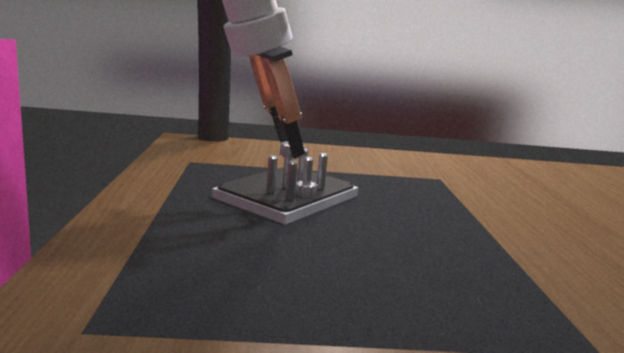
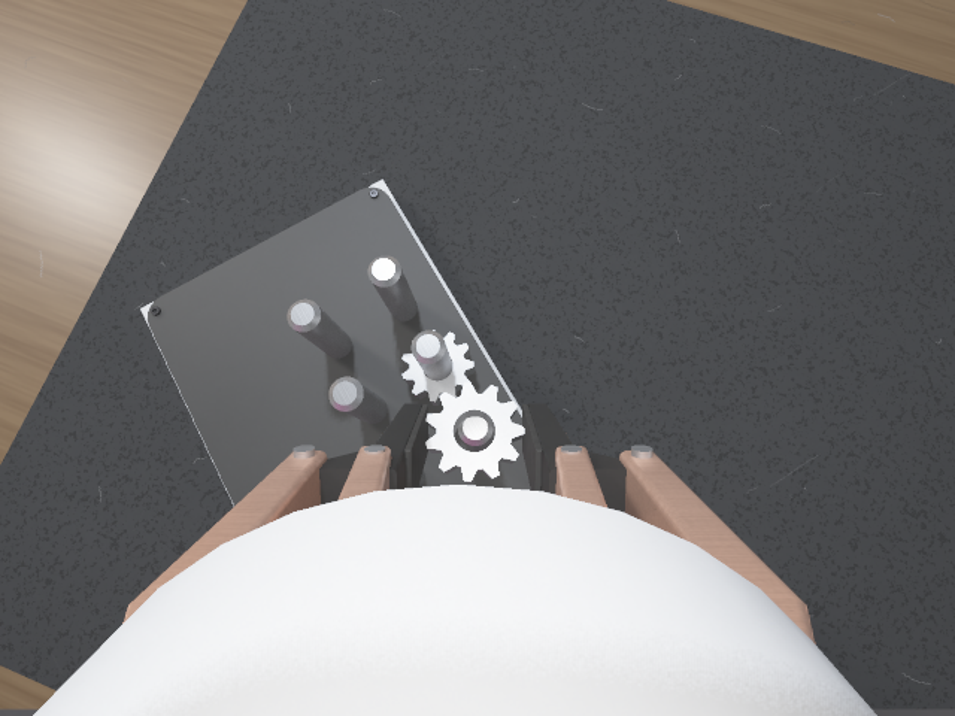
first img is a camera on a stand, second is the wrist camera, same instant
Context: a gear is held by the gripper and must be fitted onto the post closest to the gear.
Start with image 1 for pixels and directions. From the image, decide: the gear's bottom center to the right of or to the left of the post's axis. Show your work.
Bottom at (291, 155), post at (293, 161)
Gap along the axis ≈ 7.6 mm
Pushed straight on, it lands at (290, 161)
Its miss has a component of 2.6 px to the left
Scale that way ≈ 0.83 px/mm
Offset = 2.6 / 0.83 = 3.1 mm
So: left
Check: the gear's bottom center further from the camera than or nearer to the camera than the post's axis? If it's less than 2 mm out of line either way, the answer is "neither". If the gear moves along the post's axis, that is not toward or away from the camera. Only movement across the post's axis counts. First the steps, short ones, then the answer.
Bottom at (291, 155), post at (293, 161)
Gap along the axis ≈ 7.6 mm
Pushed straight on, it lands at (290, 161)
Its miss has a component of 0.3 px nearer to the camera
Scale that way ≈ 0.22 px/mm
Offset = 0.3 / 0.22 = 1.4 mm
So: neither
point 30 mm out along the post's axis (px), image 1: (295, 137)
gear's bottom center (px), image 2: (474, 436)
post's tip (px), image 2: (475, 427)
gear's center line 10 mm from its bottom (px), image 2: (474, 432)
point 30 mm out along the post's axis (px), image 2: (472, 418)
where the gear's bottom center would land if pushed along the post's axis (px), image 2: (475, 437)
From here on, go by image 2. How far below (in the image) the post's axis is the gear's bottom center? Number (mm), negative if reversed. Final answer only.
3.4
